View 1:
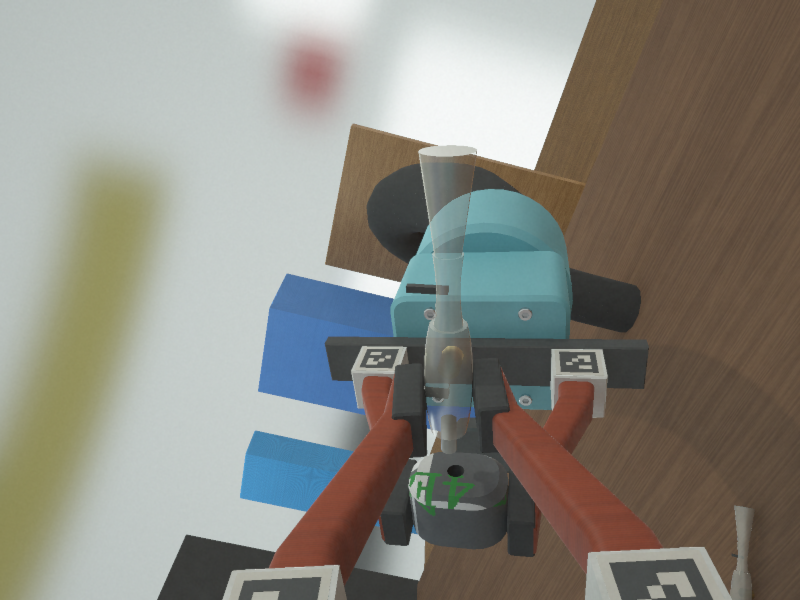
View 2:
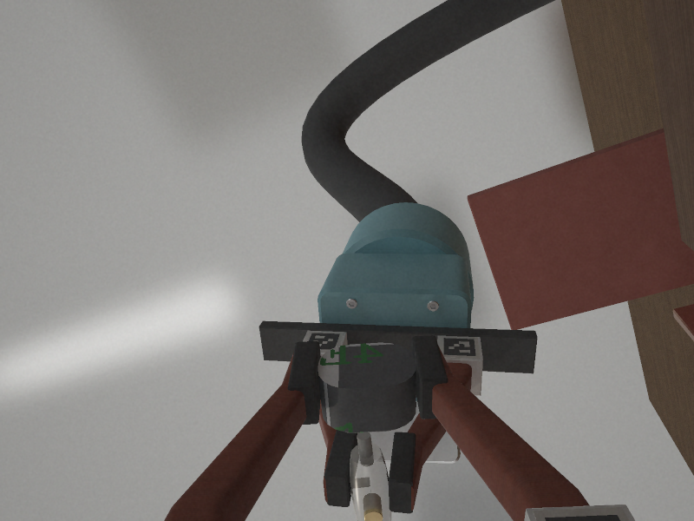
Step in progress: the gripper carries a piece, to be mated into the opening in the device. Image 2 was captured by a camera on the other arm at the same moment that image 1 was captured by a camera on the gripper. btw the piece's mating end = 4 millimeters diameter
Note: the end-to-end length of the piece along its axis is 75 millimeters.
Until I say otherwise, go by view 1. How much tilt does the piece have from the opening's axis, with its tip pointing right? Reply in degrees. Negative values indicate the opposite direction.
-4
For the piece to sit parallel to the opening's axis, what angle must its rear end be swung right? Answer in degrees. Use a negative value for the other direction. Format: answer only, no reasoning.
-4
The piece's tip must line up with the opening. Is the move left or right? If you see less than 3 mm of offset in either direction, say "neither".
neither
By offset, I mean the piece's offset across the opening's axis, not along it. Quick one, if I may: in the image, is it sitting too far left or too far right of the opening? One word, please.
left
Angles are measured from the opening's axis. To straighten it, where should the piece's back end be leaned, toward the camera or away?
It should be leaned toward the camera.
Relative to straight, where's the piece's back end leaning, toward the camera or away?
It's leaning away from the camera.
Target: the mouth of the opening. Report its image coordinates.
[455, 470]
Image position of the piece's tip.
[448, 449]
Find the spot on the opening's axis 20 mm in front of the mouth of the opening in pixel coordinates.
[450, 409]
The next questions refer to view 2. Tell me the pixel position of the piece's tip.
[363, 435]
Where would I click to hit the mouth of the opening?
[367, 414]
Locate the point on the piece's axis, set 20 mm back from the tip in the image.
[370, 489]
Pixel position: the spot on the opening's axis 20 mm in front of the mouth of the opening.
[370, 469]
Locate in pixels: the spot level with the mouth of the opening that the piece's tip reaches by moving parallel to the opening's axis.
[362, 414]
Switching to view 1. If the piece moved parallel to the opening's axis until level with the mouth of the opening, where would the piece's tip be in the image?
[450, 471]
